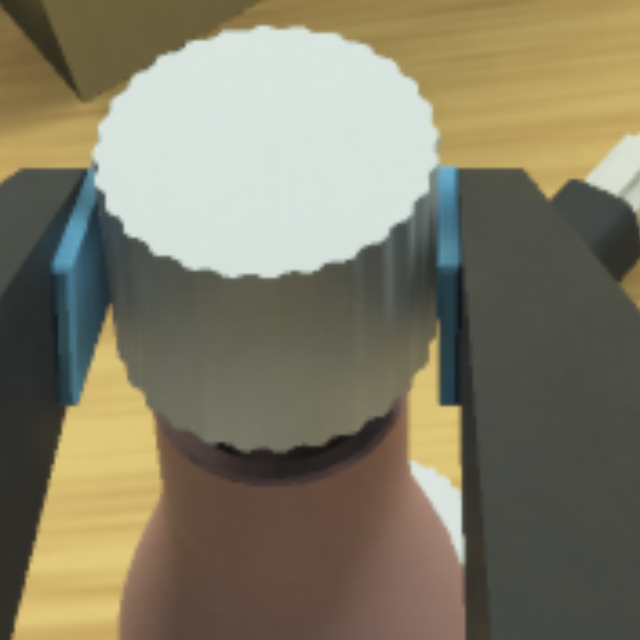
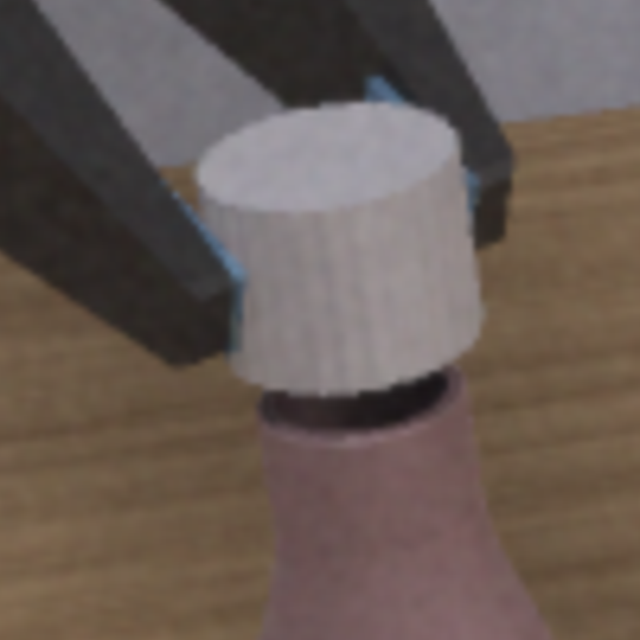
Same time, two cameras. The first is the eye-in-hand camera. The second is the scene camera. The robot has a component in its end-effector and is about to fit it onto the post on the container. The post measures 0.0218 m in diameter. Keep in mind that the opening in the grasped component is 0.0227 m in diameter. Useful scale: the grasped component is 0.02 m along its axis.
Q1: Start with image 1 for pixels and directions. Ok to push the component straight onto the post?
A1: Yes. It's lined up and straight, so guide it straight on.
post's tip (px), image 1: [279, 372]
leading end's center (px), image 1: [277, 316]
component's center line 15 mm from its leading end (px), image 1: [269, 188]
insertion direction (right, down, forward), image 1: [0.00, 0.80, 0.59]
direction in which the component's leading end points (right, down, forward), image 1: [0.00, 0.80, 0.60]
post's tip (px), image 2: [360, 393]
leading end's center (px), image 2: [353, 336]
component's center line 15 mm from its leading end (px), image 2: [333, 201]
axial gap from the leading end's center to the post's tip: 6.6 mm
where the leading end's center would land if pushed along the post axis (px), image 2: [362, 394]
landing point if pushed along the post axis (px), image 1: [280, 368]
